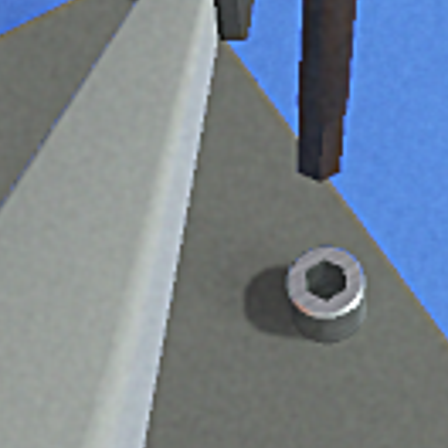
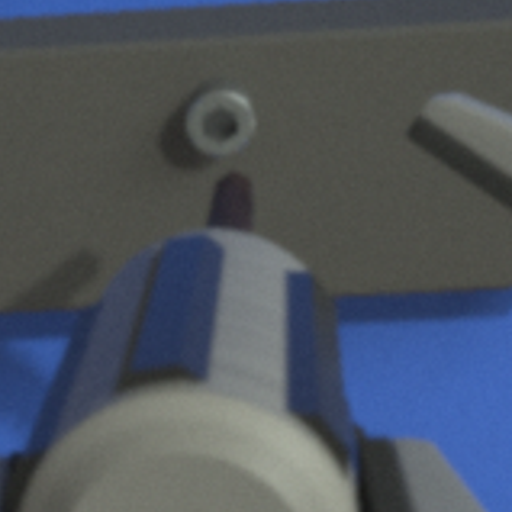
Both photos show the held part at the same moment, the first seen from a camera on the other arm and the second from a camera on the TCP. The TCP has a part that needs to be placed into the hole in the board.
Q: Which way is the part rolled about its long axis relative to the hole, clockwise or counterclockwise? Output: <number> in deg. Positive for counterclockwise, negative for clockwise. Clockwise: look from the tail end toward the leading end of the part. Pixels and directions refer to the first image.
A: 0
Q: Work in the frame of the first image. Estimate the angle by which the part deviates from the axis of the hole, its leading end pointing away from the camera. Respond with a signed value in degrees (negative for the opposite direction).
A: -7
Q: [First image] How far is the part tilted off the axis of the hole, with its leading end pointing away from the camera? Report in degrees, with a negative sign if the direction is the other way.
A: -7
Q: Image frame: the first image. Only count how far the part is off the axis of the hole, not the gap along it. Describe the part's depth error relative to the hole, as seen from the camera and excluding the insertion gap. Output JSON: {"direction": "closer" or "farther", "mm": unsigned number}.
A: {"direction": "closer", "mm": 0.8}
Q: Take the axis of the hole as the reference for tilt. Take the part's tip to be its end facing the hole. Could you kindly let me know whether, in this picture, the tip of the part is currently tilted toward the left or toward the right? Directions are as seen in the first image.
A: The tip is tilted toward the left.
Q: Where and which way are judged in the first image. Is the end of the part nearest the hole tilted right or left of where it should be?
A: left
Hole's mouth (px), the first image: (325, 279)
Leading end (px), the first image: (318, 164)
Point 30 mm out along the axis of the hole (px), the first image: (314, 146)
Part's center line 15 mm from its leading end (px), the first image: (325, 71)
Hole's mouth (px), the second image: (220, 124)
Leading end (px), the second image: (234, 190)
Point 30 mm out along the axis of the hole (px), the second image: (227, 195)
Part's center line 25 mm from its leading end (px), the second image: (228, 233)
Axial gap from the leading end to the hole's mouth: 27.7 mm
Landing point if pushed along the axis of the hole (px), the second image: (226, 125)
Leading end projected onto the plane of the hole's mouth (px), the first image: (328, 286)
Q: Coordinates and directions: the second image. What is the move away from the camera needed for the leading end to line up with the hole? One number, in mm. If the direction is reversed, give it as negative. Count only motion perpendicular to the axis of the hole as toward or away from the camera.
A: -0.2
